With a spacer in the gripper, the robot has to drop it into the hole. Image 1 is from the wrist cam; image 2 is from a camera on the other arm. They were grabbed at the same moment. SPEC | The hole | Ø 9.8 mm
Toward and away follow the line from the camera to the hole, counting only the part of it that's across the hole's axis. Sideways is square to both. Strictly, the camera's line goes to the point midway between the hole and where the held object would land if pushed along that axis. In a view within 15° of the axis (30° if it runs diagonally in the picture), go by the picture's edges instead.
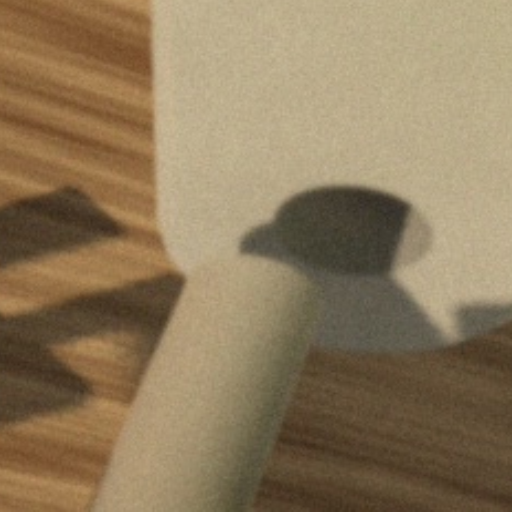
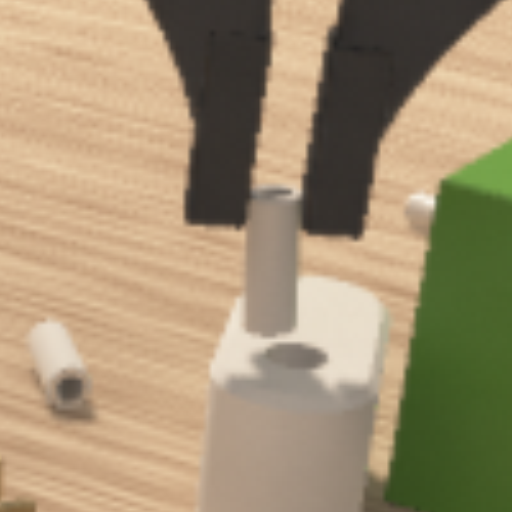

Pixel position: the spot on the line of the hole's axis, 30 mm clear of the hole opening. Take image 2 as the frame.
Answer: (325,164)
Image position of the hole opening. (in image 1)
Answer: (353,231)
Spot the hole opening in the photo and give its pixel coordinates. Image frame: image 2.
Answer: (296,355)
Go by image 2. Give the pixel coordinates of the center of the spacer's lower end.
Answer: (269,326)
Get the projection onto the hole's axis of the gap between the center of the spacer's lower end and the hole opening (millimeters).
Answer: 4
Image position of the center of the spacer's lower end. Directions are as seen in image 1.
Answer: (256,292)
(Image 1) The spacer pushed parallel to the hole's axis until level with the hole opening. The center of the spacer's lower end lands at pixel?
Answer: (275,230)
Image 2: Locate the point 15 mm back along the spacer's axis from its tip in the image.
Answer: (272,230)
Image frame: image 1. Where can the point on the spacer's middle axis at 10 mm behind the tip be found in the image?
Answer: (191,454)
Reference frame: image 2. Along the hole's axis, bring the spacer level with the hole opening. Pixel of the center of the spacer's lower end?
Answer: (265,353)
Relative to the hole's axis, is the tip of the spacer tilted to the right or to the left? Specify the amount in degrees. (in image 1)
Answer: 5° right
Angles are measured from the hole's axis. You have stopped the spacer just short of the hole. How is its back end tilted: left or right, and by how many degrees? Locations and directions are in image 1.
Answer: Left, 5°
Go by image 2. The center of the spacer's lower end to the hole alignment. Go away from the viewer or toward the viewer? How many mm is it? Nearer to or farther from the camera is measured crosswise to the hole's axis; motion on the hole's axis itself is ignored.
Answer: 0 mm
